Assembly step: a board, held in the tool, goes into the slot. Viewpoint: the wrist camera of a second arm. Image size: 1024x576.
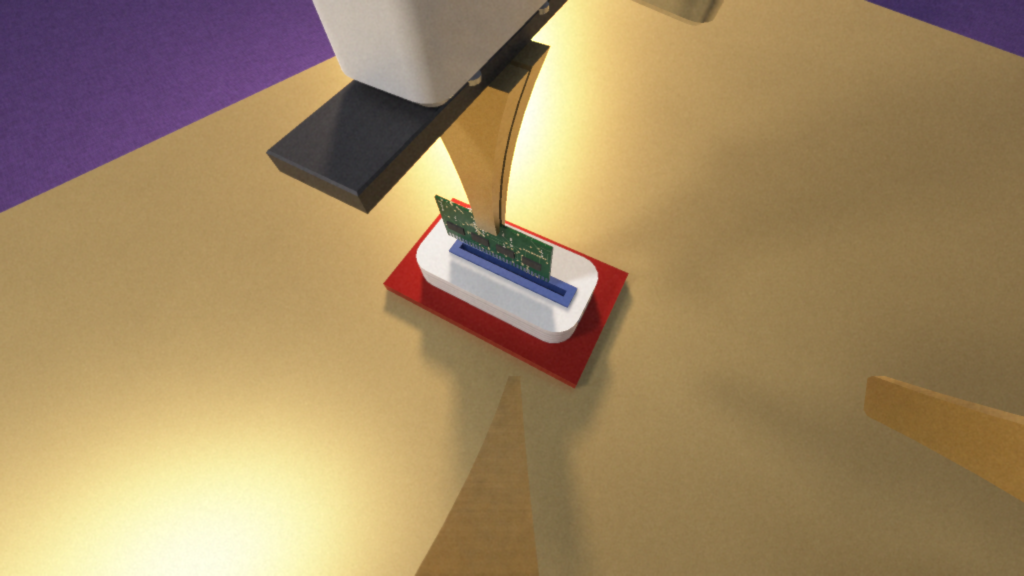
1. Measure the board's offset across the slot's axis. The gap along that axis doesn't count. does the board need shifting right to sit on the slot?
yes
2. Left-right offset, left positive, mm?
6.8 mm
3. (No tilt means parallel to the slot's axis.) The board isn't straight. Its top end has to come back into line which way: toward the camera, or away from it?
away
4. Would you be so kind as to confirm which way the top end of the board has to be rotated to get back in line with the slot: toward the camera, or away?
Away
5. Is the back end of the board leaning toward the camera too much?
Yes
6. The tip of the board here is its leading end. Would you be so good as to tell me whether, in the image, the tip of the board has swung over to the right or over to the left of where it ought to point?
It has swung 2° over to the right.
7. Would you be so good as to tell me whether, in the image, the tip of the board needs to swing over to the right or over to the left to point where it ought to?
It needs to swing 2° over to the left.
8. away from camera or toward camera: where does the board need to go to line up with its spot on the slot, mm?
toward camera, 4.7 mm
